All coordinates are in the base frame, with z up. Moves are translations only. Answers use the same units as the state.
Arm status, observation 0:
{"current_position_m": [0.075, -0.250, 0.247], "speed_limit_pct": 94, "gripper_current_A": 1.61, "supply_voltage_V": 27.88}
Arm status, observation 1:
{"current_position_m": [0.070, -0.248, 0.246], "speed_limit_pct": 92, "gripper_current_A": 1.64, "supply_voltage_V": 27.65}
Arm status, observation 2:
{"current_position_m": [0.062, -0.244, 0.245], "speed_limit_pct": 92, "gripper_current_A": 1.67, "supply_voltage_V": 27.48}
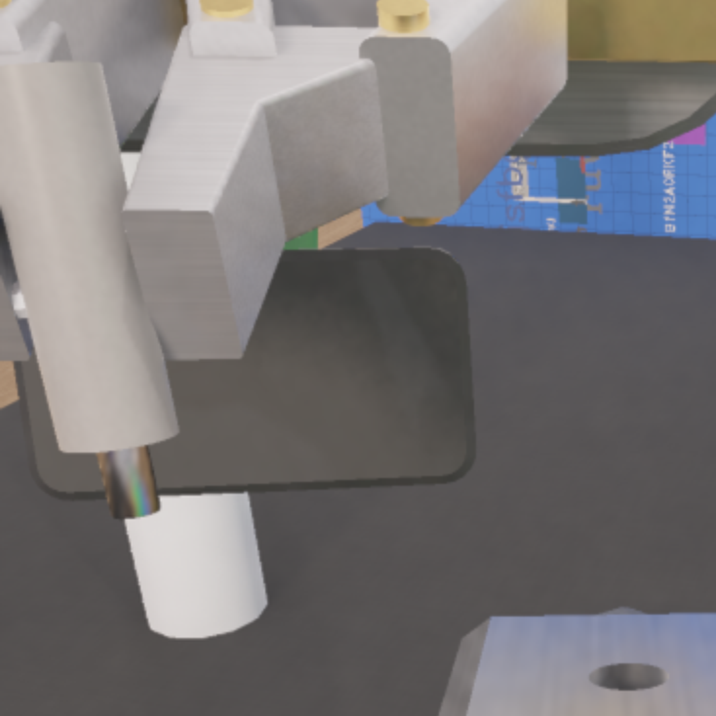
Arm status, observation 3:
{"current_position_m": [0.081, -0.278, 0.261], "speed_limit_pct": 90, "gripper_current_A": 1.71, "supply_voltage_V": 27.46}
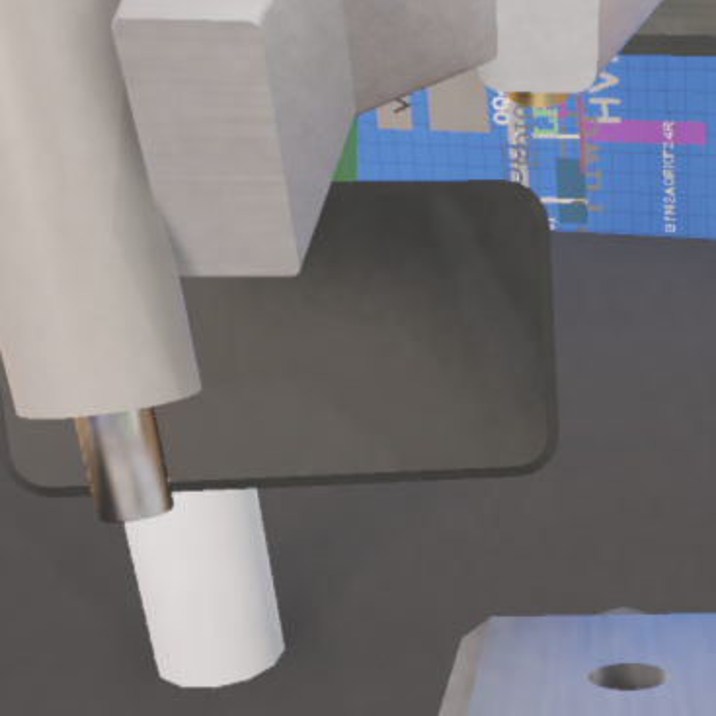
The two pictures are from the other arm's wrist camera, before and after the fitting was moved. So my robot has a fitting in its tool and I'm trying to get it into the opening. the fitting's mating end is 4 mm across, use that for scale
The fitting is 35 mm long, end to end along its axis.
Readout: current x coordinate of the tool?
0.081 m
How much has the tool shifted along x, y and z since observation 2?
[0.019, -0.034, 0.016]
